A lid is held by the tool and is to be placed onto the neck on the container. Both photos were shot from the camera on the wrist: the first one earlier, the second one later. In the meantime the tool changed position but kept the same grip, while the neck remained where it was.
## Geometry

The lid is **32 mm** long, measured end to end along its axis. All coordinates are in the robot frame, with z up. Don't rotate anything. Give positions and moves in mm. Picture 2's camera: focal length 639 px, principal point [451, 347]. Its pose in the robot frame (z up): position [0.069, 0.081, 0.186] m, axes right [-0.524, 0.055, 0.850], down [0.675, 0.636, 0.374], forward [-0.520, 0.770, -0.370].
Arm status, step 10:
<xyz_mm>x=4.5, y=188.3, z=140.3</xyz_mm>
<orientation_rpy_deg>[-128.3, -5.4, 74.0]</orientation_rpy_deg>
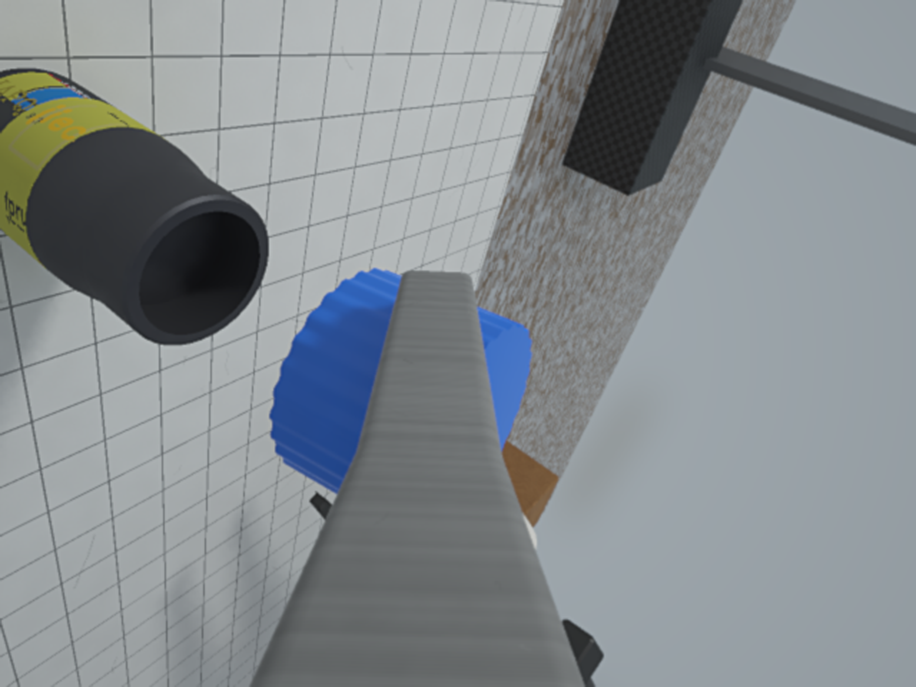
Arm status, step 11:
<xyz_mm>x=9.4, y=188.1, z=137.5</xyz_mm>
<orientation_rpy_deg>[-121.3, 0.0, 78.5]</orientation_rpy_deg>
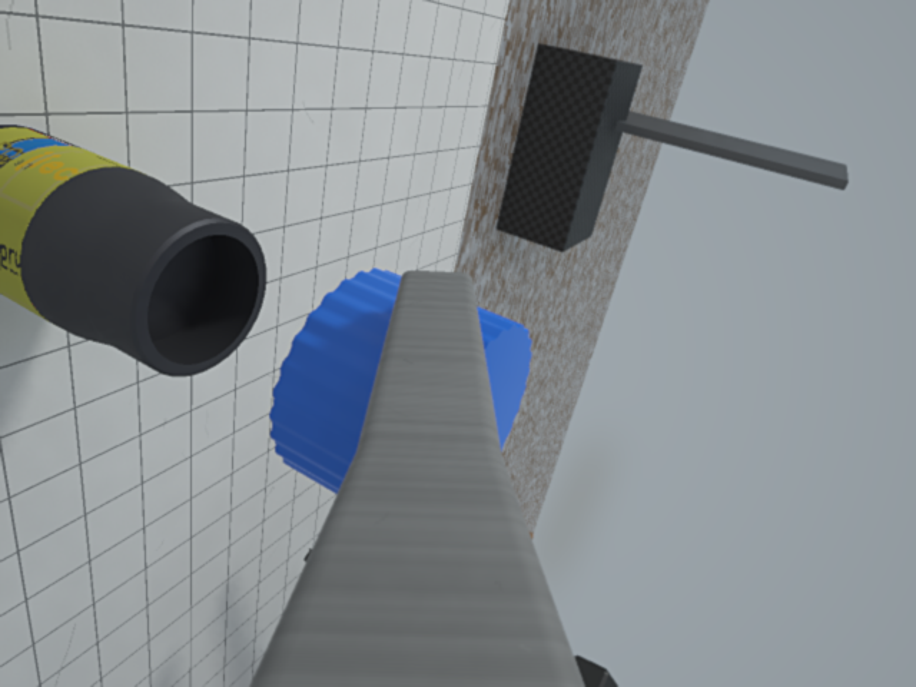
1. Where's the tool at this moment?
x=9.4, y=188.1, z=137.5

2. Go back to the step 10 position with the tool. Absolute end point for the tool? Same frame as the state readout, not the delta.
x=4.5, y=188.3, z=140.3

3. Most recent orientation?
[-121.3, 0.0, 78.5]

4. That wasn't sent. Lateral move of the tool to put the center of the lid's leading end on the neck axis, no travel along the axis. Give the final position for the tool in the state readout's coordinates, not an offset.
x=9.2, y=188.0, z=137.5
